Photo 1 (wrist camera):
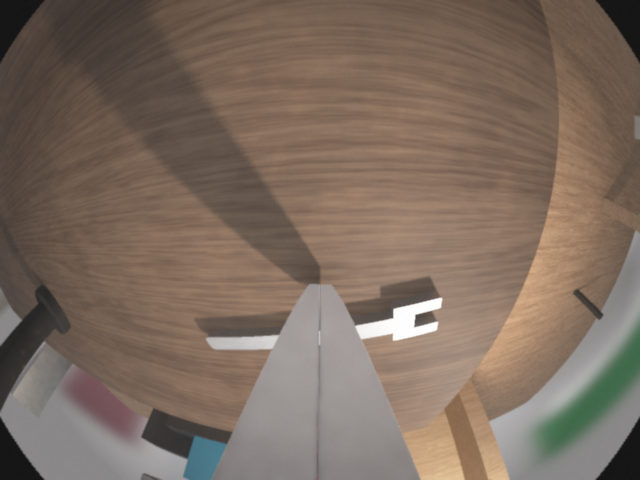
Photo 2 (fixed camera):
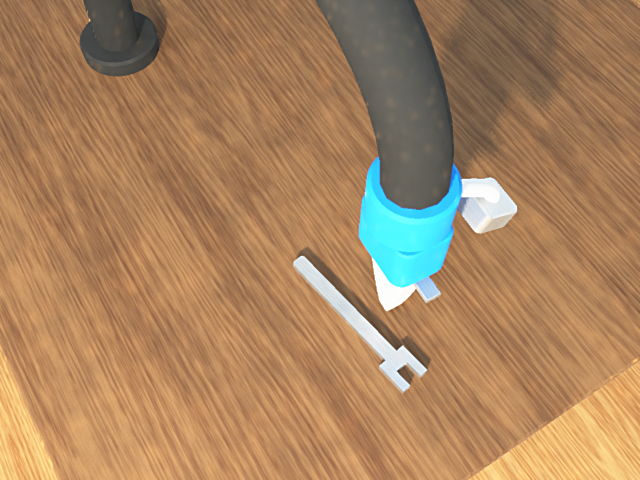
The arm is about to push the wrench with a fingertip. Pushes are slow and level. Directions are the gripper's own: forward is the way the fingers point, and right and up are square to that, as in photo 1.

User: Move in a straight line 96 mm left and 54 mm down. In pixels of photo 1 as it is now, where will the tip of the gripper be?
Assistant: (197, 336)

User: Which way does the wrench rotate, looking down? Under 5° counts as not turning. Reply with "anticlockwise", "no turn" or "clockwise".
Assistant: no turn
